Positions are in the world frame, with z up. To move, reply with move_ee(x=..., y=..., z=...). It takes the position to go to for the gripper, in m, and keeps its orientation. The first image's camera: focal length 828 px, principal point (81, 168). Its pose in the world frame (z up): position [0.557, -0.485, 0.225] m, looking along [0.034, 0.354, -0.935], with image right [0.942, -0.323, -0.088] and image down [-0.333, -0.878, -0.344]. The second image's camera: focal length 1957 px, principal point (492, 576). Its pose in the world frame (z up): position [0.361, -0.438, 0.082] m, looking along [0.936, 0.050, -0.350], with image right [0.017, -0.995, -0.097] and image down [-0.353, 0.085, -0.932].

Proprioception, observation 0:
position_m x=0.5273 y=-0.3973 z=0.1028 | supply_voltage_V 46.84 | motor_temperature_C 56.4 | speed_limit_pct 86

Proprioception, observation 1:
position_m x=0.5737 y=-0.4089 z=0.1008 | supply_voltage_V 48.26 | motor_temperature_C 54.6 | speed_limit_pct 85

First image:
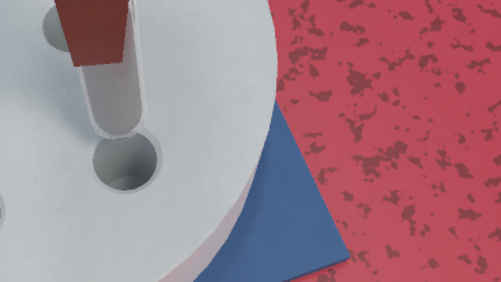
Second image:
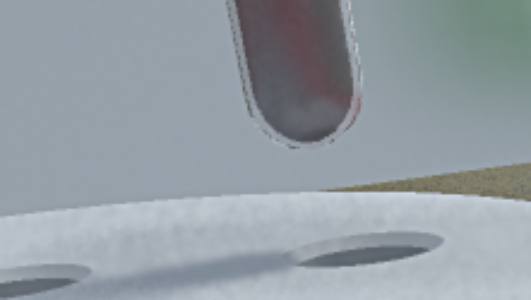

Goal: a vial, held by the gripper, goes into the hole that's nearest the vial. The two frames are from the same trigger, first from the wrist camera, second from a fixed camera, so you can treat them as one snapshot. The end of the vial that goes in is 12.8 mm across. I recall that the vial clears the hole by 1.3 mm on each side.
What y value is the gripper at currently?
-0.4089

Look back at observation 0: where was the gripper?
x=0.5273 y=-0.3973 z=0.1028

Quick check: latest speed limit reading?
85%

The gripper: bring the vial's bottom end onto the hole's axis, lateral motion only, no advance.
move_ee(x=0.5730, y=-0.4128, z=0.1008)
